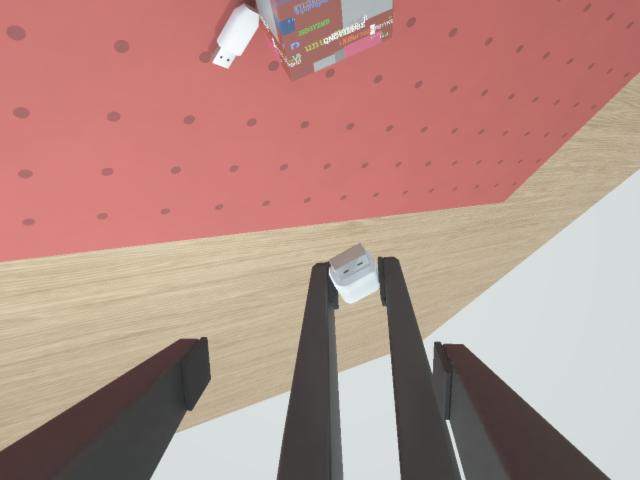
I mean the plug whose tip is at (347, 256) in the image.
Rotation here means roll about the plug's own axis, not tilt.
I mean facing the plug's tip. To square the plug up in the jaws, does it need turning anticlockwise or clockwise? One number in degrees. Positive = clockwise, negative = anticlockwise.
+25.0
